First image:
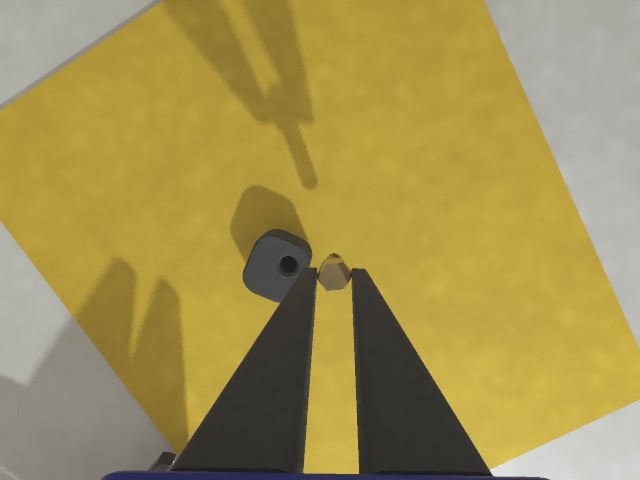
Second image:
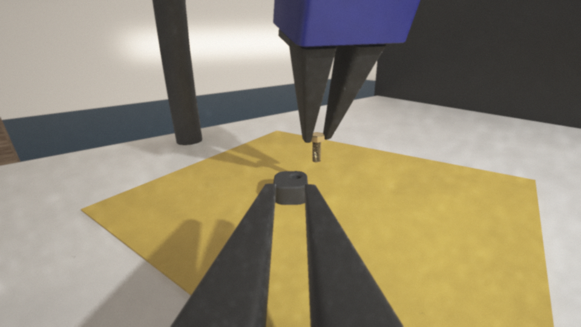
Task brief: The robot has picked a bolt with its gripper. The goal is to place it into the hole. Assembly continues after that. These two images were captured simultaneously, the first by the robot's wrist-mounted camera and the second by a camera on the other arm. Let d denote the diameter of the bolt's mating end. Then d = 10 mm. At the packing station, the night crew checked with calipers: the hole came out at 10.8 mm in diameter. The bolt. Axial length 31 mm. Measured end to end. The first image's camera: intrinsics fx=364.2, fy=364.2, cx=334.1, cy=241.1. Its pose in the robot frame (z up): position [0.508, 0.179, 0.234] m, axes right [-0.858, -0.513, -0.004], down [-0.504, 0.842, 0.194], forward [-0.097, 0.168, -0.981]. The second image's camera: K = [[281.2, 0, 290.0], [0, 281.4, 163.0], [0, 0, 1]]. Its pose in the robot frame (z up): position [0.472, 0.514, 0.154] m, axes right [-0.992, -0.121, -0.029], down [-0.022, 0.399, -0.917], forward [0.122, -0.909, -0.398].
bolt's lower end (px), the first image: (334,261)
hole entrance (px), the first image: (288,265)
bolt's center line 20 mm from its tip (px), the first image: (334,270)
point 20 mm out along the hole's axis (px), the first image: (283,274)
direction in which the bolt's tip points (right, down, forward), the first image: [0.00, -0.19, 0.98]
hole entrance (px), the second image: (295,176)
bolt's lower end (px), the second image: (316,161)
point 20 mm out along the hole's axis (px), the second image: (295,158)
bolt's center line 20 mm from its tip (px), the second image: (316,144)
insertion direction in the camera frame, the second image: [0.03, 0.92, 0.40]
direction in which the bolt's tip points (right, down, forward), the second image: [0.02, 0.92, 0.40]
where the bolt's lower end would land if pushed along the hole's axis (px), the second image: (316,169)
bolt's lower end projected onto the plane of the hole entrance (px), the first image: (334,257)
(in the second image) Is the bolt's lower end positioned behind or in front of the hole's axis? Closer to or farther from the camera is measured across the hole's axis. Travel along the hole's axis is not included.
behind
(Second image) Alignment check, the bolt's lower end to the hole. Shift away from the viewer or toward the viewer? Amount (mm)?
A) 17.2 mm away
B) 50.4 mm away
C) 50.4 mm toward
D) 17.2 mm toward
D
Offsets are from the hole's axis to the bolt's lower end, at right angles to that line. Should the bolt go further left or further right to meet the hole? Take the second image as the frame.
left
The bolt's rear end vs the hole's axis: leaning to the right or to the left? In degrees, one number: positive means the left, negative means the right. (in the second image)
0
